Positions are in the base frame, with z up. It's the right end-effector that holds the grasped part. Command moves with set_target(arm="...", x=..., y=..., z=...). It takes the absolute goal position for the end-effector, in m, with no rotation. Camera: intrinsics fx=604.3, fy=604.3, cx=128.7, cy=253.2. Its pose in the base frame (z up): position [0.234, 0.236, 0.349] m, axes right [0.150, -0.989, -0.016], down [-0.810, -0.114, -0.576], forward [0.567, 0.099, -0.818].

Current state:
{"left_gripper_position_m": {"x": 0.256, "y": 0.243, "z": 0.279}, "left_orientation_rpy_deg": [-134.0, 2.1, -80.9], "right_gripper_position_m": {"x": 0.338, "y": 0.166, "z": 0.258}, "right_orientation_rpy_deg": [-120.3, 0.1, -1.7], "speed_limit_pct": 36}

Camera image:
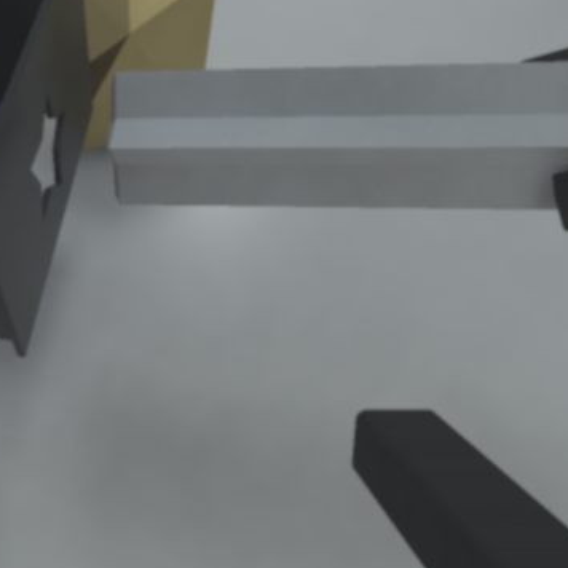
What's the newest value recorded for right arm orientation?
[-120.3, 0.1, -1.7]

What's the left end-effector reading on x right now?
0.256 m
